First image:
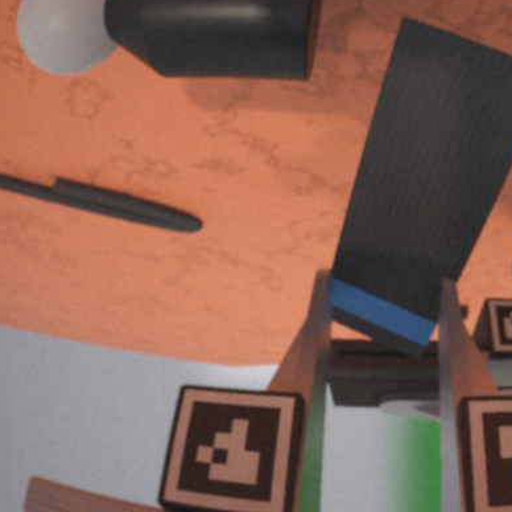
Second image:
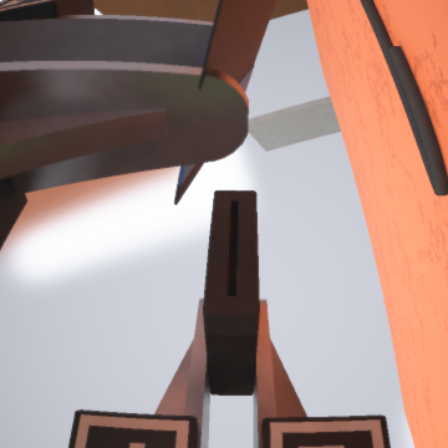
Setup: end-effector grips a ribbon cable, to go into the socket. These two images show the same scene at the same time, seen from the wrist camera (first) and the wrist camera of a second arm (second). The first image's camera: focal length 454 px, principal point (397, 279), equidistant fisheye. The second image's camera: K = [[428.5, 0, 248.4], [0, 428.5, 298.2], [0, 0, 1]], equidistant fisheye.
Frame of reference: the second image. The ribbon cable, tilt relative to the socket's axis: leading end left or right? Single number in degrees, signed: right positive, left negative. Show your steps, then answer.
Leading end at (208, 154)
20 mm back along its center line: (243, 33)
If it were straight, that would be at (206, 14)
The difference has a component of 37.5 px right
At about 8.9 px/mm, that's 37.5 / 8.9 = 4.2 mm
Its tail end leans asin(4.2 / 20) = 12° that way, so its leading end points left
Answer: -12
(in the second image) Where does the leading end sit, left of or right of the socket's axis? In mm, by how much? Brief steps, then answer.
Leading end at (208, 154), socket at (233, 241)
Gap along the axis ≈ 13.2 mm
Pushed straight in, it lands at (211, 225)
Its miss has a component of 21.9 px left
Scale that way ≈ 6.38 px/mm
Offset = 21.9 / 6.38 = 3.4 mm
Answer: 3.4 mm left
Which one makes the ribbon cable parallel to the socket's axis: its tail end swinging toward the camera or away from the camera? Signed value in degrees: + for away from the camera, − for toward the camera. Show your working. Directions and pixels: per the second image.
If it were straight, the ribbon cable would be seen about 60° from end-on
It's seen about 45° from end-on
Its tail end leans 60 - 45 = 15° toward the camera, so its leading end points away from the camera
Answer: 15
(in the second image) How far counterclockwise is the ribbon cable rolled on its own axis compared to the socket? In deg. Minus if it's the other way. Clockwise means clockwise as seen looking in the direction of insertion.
-19
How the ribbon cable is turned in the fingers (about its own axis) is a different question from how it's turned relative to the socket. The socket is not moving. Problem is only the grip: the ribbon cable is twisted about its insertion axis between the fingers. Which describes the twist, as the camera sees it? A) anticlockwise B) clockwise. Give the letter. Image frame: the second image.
B
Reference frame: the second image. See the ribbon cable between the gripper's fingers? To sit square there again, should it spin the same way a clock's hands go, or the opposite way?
It should spin the opposite way to a clock's hands, by 17°.
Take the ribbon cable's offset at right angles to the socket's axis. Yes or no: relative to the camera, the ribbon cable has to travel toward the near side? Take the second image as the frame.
Yes
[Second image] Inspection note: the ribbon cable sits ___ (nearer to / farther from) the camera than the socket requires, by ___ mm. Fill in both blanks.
Farther from, 3.8 mm
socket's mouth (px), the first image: (388, 353)
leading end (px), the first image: (369, 337)
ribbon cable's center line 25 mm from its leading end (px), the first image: (408, 230)
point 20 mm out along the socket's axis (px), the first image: (388, 301)
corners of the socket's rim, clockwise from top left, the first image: (339, 349), (437, 351), (437, 356), (338, 354)
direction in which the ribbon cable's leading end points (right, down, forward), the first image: [-0.28, 0.75, 0.60]
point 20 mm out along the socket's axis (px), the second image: (234, 122)
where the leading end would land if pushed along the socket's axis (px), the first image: (371, 367)
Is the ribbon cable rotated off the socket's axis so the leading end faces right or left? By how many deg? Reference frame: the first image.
16° left
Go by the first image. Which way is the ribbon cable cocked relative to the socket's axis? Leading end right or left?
left
